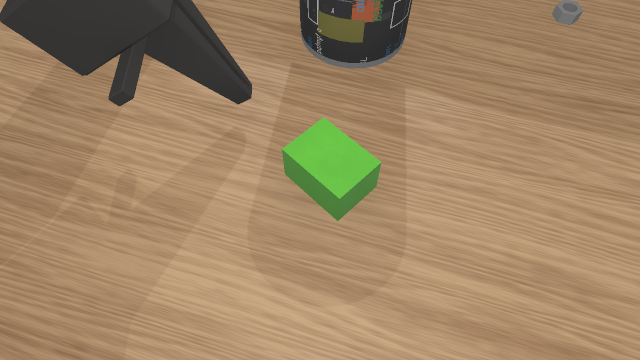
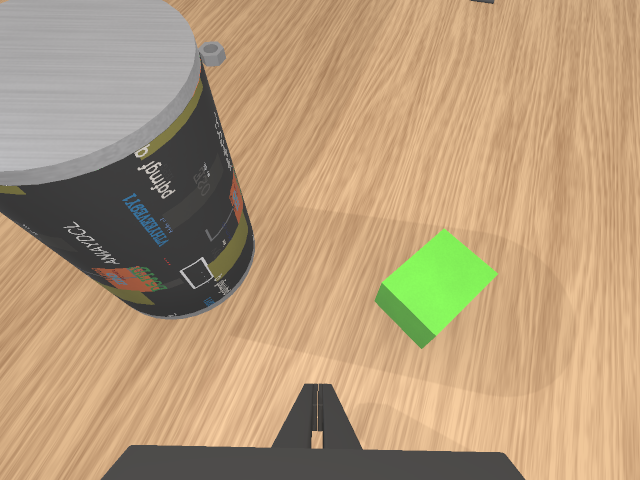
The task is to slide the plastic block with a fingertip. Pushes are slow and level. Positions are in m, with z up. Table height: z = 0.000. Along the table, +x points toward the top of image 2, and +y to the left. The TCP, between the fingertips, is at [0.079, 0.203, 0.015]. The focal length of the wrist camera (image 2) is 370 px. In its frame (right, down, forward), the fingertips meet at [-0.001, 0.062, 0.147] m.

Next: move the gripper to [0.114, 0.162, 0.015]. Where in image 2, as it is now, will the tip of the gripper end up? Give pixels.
[409, 309]

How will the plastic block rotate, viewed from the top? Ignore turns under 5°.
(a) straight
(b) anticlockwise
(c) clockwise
a

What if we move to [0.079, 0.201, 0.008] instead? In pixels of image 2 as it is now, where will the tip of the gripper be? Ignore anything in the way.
[321, 397]

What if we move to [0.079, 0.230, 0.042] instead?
[236, 386]
